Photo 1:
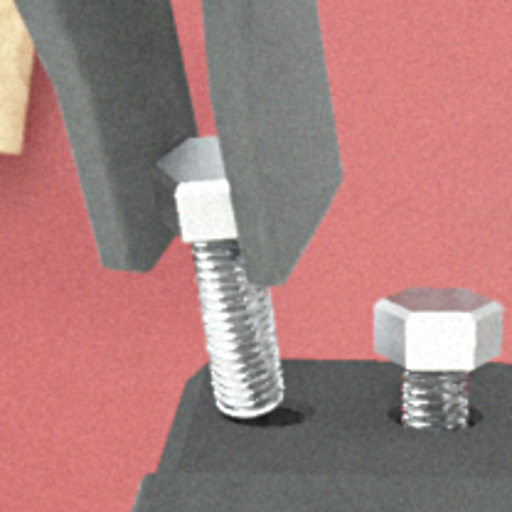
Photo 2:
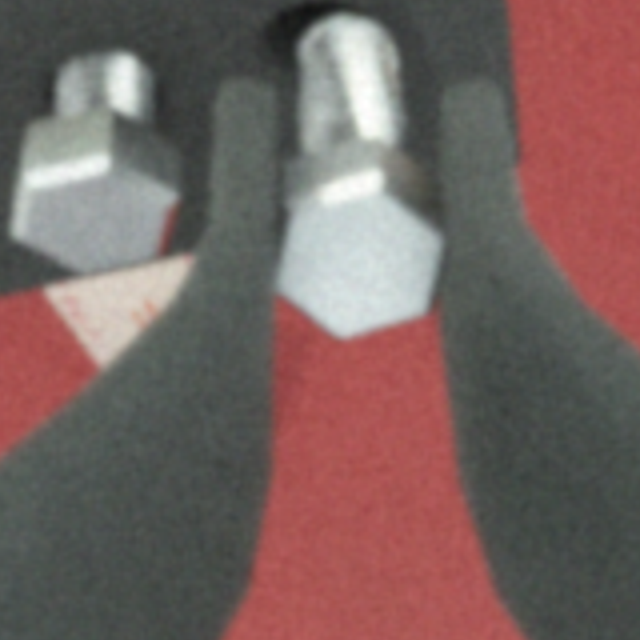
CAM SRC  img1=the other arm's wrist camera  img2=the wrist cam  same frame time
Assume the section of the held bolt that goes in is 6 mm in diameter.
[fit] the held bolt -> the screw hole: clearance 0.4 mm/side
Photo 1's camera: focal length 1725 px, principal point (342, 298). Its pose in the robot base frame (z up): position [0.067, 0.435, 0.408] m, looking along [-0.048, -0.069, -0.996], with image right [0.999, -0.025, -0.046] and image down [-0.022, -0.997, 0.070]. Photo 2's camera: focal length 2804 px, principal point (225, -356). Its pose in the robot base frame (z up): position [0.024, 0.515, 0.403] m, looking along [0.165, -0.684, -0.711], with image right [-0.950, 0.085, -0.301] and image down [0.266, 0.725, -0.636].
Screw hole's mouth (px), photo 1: (268, 411)
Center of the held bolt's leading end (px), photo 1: (250, 399)
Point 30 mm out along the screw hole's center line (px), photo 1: (269, 61)
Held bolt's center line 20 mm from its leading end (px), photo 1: (219, 193)
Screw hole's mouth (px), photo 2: (320, 47)
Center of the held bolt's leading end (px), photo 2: (347, 58)
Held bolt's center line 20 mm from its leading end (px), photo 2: (357, 232)
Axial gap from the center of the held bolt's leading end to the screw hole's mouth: 1.0 mm
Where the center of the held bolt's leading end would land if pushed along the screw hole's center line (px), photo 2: (347, 47)
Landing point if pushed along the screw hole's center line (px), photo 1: (250, 409)
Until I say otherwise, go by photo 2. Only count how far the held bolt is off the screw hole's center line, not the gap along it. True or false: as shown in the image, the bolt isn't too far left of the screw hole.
True
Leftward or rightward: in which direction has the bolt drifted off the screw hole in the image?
Rightward
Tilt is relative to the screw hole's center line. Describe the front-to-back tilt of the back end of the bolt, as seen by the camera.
Leaning toward the camera
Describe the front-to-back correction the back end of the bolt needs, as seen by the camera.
Leaning away from the camera
